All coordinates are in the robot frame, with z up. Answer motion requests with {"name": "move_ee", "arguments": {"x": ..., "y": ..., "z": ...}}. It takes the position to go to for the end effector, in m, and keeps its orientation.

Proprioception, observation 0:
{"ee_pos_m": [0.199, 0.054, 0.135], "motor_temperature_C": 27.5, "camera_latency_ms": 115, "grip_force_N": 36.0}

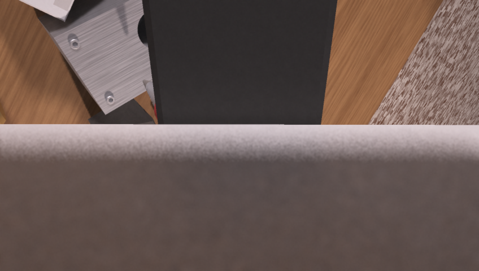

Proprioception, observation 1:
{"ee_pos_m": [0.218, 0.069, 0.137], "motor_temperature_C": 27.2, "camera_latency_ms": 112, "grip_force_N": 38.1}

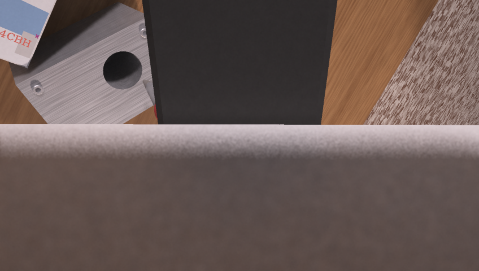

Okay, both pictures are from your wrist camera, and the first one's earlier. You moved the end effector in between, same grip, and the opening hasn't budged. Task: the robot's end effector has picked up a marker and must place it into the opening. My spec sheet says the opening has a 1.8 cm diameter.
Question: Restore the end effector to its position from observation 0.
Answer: {"name": "move_ee", "arguments": {"x": 0.199, "y": 0.054, "z": 0.135}}
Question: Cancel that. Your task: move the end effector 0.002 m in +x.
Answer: {"name": "move_ee", "arguments": {"x": 0.220, "y": 0.069, "z": 0.137}}
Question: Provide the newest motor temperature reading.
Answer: 27.2 C
